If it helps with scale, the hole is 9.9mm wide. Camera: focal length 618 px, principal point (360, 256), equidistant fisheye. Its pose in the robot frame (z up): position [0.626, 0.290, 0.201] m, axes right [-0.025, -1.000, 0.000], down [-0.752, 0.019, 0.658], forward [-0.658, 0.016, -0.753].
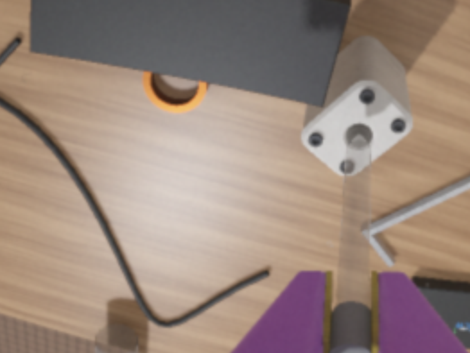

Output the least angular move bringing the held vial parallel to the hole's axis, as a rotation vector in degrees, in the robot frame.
[1, 5, 0]
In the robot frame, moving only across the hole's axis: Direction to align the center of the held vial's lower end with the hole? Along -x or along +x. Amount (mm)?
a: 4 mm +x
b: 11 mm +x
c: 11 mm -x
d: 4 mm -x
d
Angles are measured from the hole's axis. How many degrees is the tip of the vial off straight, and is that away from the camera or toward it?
5°, toward the camera
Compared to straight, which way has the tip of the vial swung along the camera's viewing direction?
Toward the camera
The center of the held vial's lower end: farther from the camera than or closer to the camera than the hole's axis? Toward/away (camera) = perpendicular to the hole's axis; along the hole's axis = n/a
closer
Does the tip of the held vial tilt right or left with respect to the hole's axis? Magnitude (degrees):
right, 1°
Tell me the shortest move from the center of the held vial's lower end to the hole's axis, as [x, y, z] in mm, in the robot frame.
[-3.7, 0.0, 0.0]
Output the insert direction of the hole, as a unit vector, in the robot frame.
[0.00, 0.00, -1.00]
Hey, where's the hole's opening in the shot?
(359, 136)
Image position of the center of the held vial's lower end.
(359, 137)
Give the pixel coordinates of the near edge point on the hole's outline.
(359, 124)
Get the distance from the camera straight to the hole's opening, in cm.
21.7 cm
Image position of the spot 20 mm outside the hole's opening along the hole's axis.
(359, 167)
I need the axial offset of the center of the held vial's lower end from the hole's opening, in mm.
7 mm
